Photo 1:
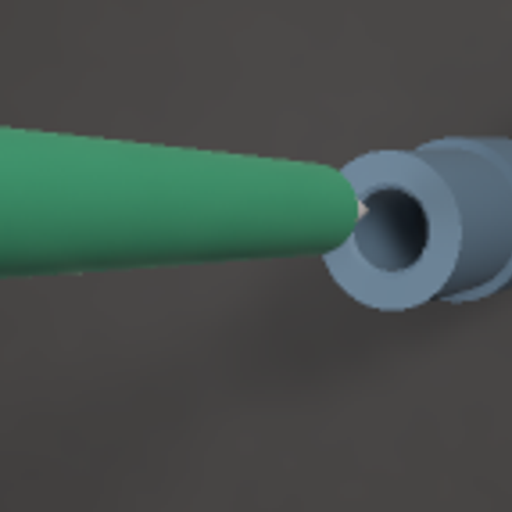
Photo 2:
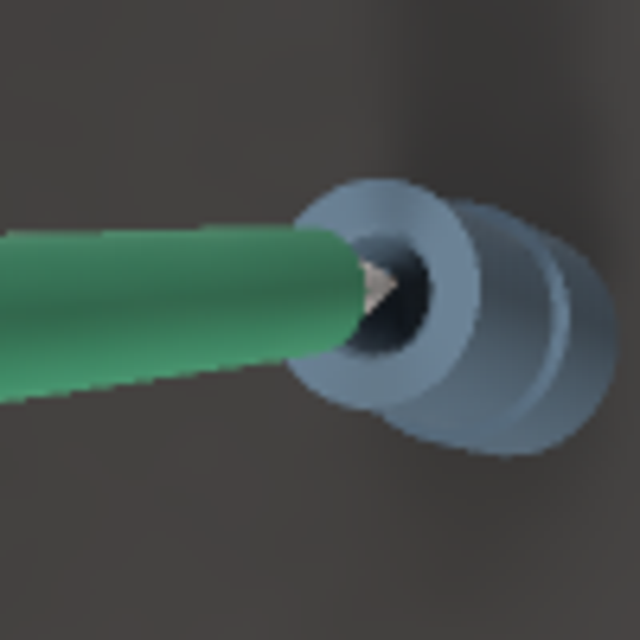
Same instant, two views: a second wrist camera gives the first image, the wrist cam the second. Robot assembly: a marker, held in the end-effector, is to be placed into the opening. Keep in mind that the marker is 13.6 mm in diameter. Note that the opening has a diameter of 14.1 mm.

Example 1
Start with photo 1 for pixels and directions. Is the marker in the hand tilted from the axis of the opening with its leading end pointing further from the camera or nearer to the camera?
Further
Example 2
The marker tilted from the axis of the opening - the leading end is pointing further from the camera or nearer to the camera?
Further
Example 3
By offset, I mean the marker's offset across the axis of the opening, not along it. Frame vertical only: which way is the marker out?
Toward the top
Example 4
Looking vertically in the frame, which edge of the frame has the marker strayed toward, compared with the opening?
The top edge
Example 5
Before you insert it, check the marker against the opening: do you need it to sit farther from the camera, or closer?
Closer
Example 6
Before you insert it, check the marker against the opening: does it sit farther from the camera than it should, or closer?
Farther
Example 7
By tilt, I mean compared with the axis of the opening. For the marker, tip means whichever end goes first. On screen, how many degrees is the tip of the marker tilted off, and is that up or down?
2°, down
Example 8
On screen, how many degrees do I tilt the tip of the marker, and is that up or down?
2°, up
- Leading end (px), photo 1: (363, 210)
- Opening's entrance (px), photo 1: (387, 230)
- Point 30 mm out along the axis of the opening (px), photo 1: (295, 244)
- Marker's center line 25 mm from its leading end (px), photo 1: (308, 209)
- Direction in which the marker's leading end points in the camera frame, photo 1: [0.34, 0.01, 0.94]
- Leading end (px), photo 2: (389, 283)
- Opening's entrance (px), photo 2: (372, 292)
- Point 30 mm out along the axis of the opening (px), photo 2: (262, 254)
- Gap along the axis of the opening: 4.8 mm
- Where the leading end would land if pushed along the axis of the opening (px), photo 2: (405, 288)
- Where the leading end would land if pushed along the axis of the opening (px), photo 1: (376, 208)
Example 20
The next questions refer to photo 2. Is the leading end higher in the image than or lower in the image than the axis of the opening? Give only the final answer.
Higher
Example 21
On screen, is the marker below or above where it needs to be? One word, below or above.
above
